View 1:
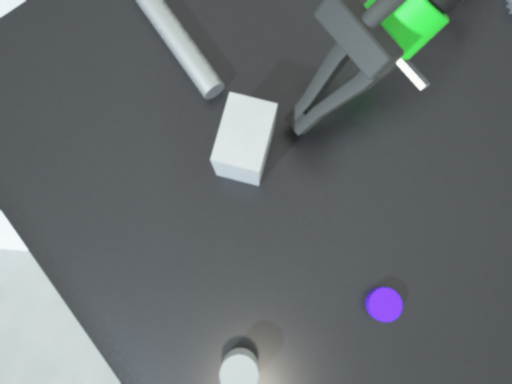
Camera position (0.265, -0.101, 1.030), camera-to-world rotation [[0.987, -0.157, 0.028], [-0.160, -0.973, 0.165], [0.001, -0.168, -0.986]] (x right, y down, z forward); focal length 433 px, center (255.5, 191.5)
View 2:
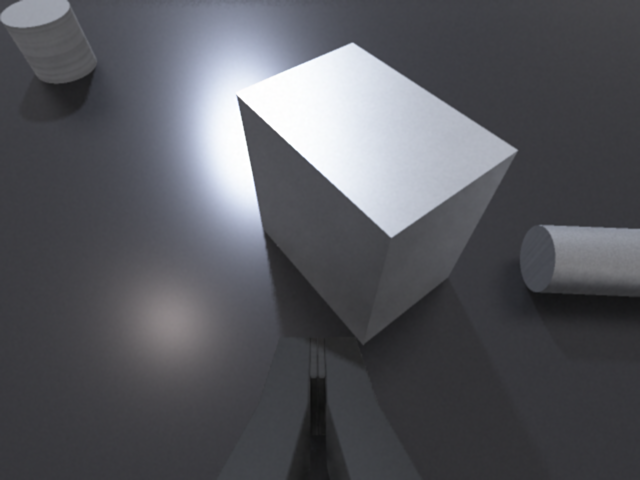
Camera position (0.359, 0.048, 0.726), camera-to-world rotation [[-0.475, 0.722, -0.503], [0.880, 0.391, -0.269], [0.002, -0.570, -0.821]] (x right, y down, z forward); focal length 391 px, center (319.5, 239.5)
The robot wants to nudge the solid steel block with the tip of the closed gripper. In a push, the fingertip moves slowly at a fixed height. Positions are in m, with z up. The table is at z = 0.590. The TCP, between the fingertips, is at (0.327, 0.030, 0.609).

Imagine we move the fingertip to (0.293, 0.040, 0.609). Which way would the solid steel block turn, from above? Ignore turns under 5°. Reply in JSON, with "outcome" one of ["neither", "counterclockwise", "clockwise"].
{"outcome": "counterclockwise"}

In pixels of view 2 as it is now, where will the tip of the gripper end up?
(391, 287)
